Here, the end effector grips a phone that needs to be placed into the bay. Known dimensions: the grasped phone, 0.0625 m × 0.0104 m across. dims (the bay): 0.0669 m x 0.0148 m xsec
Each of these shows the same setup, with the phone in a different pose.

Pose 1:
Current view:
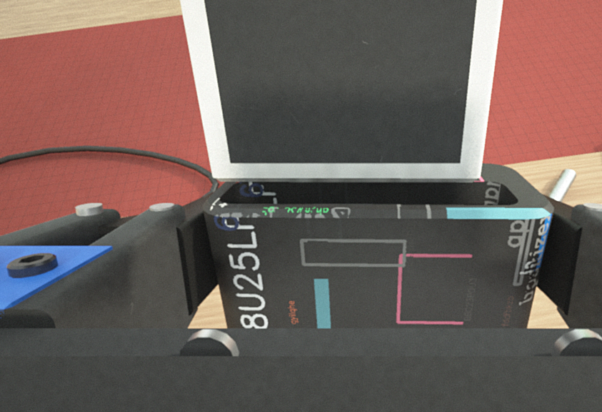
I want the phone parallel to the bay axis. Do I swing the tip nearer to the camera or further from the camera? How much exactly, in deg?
0°
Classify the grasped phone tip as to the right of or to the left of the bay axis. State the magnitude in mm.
5.0 mm left
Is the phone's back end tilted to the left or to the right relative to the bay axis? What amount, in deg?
0°

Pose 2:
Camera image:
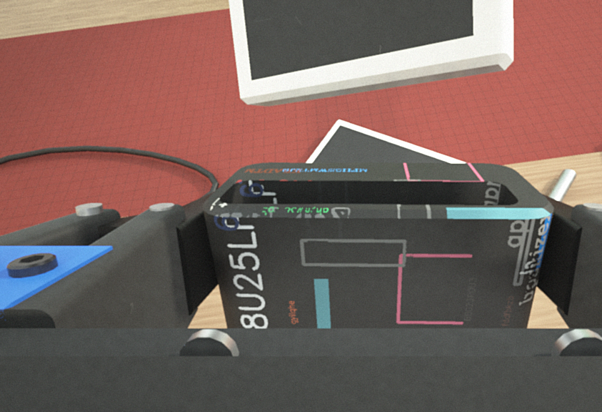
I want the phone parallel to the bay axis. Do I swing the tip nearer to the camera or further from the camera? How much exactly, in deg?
15° further
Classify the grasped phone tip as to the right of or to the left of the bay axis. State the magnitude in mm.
2.0 mm left
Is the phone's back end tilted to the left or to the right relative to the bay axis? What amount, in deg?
4° left
